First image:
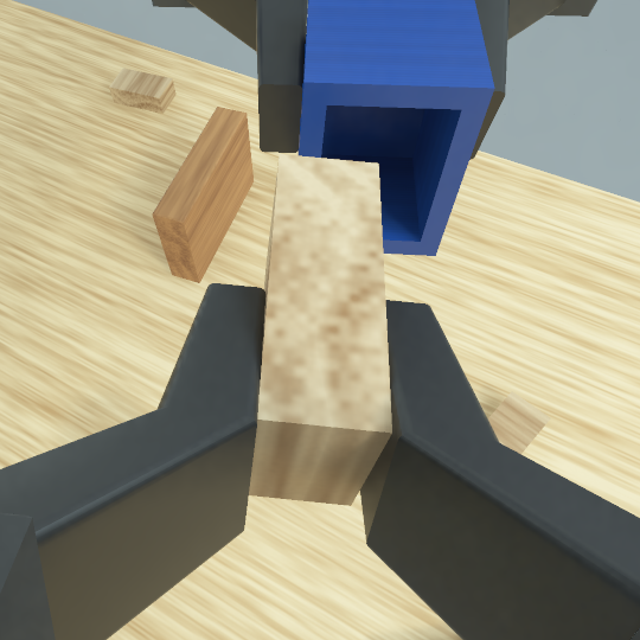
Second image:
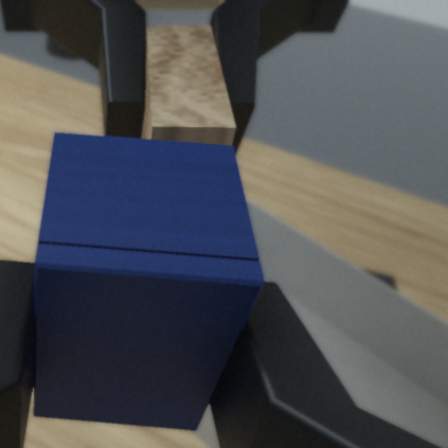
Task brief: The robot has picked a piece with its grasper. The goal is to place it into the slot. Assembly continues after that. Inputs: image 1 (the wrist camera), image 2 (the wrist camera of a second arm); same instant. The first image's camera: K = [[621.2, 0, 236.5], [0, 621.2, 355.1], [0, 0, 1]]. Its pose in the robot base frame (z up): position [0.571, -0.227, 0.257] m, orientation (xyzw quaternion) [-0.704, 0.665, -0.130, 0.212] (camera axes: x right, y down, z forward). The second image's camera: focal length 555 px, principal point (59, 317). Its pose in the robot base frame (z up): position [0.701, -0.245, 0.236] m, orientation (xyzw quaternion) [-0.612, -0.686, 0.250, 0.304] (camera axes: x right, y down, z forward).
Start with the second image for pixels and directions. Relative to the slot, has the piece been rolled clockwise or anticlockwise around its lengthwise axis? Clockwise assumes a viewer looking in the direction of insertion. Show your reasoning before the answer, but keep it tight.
Across its tip, its midline runs from (146, 180) to (223, 181)
Matched to the slot, that would run from (146, 178) to (222, 184)
So it's rolled about 4° clockwise
Final answer: clockwise
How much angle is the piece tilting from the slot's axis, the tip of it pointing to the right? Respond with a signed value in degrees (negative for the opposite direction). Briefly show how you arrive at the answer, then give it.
Tip at (184, 181)
30 mm back along its center line: (173, 86)
If it were straight, that would be at (173, 86)
The difference has a component of 0.0 px to the right
At about 5.49 px/mm, that's 0.0 / 5.49 = 0.0 mm
Its back end leans asin(0.0 / 30) = 0° that way
Final answer: 0
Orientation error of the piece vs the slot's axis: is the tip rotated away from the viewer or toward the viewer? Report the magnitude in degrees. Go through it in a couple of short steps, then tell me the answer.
Tip at (184, 181)
30 mm back along its center line: (173, 86)
If it were straight, that would be at (173, 86)
The difference has a component of 0.0 px toward the viewer
At about 5.13 px/mm, that's 0.0 / 5.13 = 0.0 mm
Its back end leans asin(0.0 / 30) = 0° that way
Final answer: 0°
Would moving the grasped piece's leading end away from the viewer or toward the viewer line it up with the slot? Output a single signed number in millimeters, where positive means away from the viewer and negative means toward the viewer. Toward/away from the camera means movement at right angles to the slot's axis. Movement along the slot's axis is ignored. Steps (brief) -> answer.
The second image: tip at (184, 181), slot at (128, 228)
The first image: tip at (317, 215), slot at (378, 180)
Let g be the gap along the axis, d the offset away from the second image's camera, and s the offset to the right in the second image
s ≈ 8.6 mm
In the second image it looks 6.9 mm out along the axis: 0.64 g - 0.77 d + 0.06 s = 6.9
In the first image it looks 3.5 mm out along the axis: 0.66 g + 0.69 d - 0.31 s = 3.5
Solving: g = 9.6 mm, d = -0.3 mm
Final answer: 0.3
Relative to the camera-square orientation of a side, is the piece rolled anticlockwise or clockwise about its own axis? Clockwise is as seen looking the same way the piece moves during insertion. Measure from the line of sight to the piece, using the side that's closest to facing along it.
anticlockwise
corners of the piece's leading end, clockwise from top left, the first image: (279, 153), (378, 163), (348, 267), (266, 259)
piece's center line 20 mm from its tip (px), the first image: (313, 344)
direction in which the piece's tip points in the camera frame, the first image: [0.09, -0.83, 0.55]
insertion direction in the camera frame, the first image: [0.09, -0.83, 0.55]
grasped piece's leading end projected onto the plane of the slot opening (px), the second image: (189, 221)
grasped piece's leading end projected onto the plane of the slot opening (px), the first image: (318, 165)
